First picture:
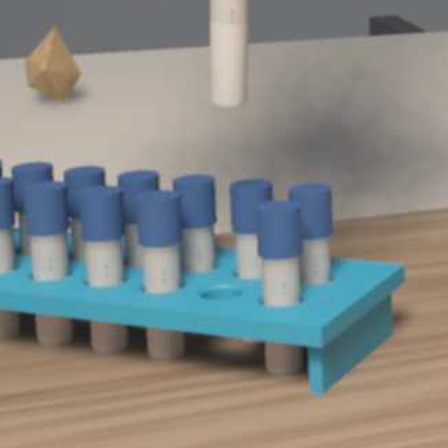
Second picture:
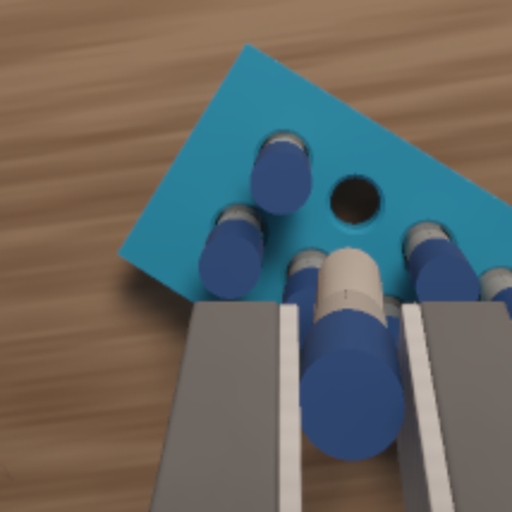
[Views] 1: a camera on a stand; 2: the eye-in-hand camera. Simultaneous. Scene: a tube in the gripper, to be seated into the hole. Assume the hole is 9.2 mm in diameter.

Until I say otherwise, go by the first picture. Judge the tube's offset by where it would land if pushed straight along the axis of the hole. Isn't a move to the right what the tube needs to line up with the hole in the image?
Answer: No

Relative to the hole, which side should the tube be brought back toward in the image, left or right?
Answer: Left

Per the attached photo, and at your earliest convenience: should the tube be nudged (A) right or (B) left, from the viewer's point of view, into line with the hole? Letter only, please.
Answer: B

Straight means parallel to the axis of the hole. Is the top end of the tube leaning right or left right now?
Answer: Right
